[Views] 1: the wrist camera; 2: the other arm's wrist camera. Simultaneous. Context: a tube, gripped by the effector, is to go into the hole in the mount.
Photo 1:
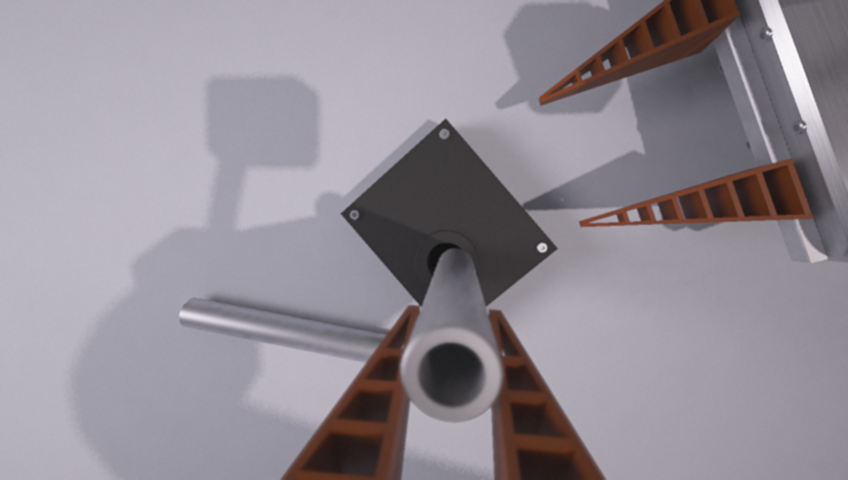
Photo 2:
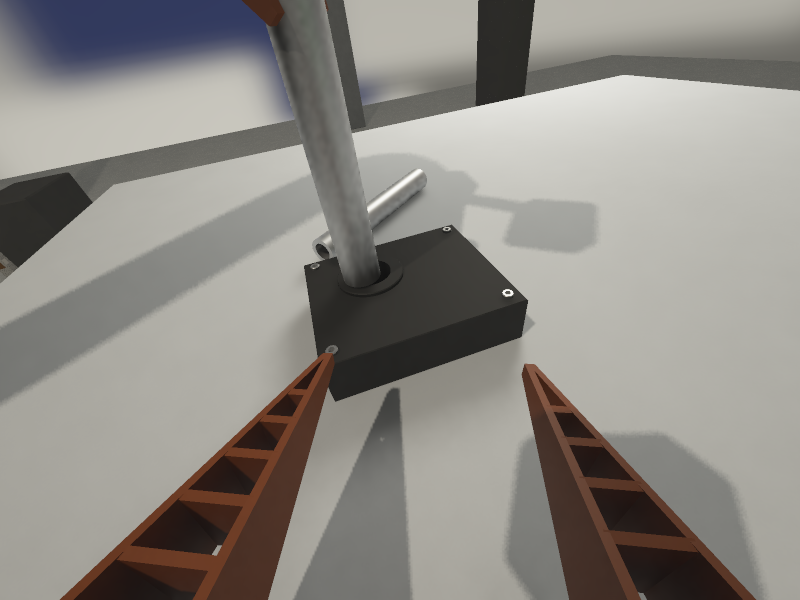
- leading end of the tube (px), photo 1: (455, 265)
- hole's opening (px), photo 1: (446, 262)
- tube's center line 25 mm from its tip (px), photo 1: (455, 274)
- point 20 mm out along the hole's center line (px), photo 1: (445, 269)
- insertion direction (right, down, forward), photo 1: [0.09, -0.08, 0.99]
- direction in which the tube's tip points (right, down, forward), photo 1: [0.09, -0.08, 0.99]
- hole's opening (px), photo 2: (369, 272)
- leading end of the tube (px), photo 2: (362, 275)
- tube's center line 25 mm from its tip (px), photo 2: (349, 225)
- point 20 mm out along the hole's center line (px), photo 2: (360, 233)
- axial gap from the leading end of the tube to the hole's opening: 0.1 cm
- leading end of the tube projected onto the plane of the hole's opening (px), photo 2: (362, 277)
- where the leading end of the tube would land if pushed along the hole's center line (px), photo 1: (455, 265)

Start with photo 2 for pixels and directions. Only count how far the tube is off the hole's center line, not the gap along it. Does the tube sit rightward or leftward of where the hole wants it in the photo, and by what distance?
Leftward, 4 mm

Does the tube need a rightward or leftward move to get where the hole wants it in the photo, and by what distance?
Rightward, 4 mm

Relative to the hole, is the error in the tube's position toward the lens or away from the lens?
Toward the lens

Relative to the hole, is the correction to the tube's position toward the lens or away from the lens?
Away from the lens

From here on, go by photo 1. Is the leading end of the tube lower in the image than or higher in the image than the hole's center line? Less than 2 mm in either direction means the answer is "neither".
neither

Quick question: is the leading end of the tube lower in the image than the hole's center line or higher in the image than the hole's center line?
lower

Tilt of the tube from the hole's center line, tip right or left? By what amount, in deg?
0 deg
